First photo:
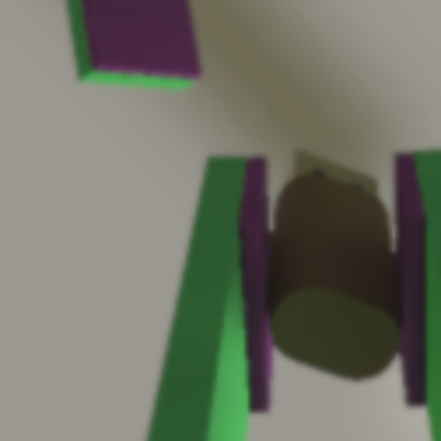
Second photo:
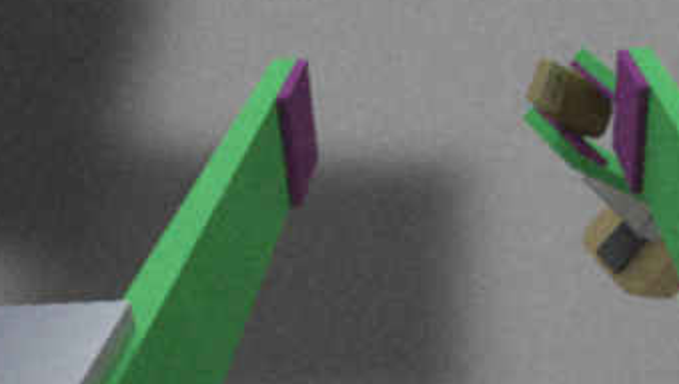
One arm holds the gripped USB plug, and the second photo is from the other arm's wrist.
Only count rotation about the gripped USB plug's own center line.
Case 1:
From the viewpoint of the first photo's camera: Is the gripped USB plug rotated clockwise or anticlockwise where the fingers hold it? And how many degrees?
clockwise, 25°
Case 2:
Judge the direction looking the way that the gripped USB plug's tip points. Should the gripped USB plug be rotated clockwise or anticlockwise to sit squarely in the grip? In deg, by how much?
anticlockwise, 25°
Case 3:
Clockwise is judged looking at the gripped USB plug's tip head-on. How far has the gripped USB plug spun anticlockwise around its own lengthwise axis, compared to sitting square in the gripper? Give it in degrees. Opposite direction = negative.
25
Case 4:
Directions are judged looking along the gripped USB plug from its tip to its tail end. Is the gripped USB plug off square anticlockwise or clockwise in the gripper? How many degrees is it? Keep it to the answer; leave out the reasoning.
anticlockwise, 25°
